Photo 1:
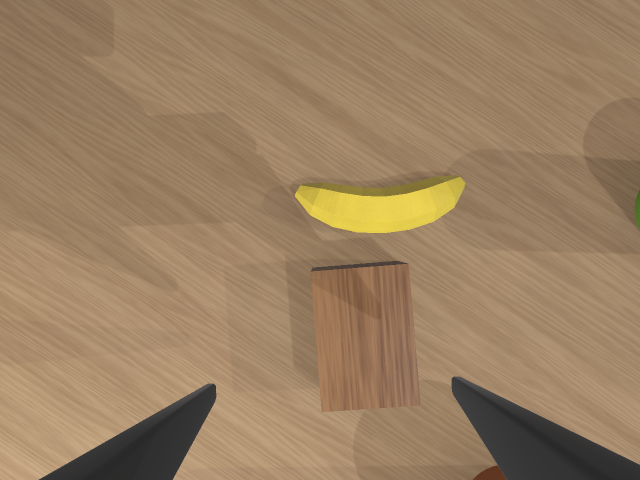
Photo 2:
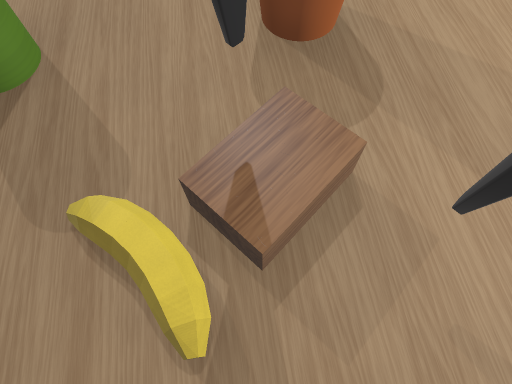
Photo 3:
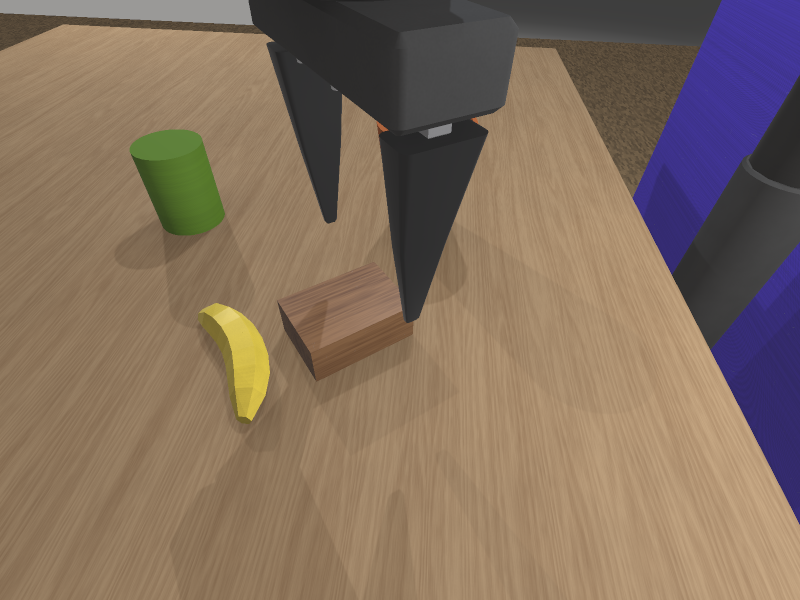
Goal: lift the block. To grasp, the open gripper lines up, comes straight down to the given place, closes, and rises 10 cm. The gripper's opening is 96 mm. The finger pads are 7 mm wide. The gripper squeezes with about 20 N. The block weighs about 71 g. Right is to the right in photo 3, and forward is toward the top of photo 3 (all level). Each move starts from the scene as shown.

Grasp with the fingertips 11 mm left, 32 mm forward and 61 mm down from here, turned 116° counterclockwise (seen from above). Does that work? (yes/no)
no

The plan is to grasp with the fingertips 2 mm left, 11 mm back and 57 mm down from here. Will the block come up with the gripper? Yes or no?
No

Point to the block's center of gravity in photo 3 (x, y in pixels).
(347, 317)

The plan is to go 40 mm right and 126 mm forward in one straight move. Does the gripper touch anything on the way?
Yes

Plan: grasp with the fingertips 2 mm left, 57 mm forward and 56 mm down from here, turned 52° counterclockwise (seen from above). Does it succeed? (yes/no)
no

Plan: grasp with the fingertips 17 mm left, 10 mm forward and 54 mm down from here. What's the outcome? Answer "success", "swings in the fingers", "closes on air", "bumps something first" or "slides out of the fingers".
success
